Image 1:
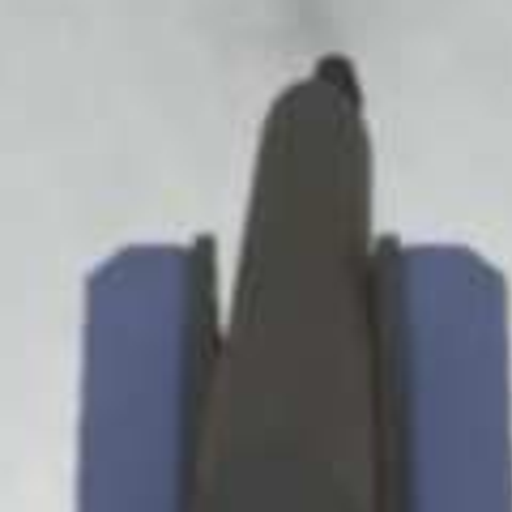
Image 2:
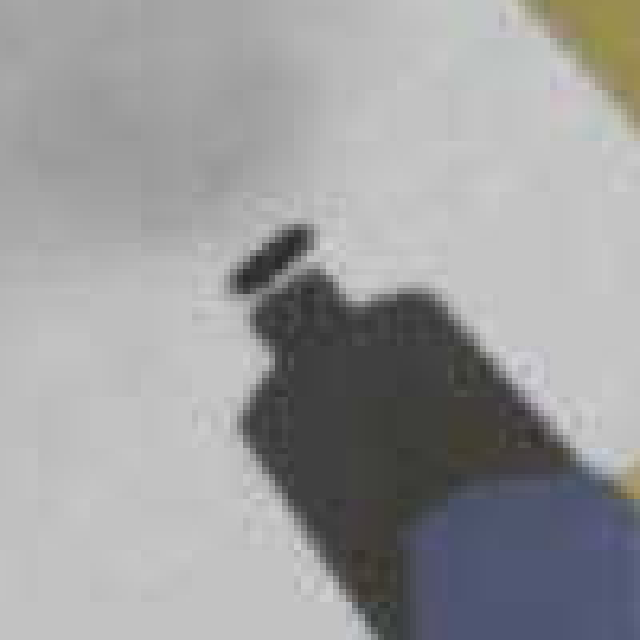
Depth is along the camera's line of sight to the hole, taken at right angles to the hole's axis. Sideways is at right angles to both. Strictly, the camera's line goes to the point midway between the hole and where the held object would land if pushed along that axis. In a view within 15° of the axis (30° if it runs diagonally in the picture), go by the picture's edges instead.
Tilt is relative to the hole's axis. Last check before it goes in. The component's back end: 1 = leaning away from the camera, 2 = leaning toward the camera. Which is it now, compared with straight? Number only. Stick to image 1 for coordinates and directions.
2
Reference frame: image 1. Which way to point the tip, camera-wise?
Toward the camera.
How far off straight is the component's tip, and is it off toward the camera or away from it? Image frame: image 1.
3°, away from the camera
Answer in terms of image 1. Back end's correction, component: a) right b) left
a
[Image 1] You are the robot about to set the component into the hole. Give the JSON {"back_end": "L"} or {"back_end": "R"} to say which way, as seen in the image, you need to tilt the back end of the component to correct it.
{"back_end": "R"}
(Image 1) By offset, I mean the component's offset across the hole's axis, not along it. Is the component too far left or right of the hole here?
left
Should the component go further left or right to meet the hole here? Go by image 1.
right
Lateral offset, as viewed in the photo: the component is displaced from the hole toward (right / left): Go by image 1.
Left
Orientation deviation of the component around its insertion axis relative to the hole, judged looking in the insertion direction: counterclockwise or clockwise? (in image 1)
clockwise
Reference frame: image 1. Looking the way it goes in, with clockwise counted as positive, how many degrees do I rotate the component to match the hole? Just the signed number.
-12
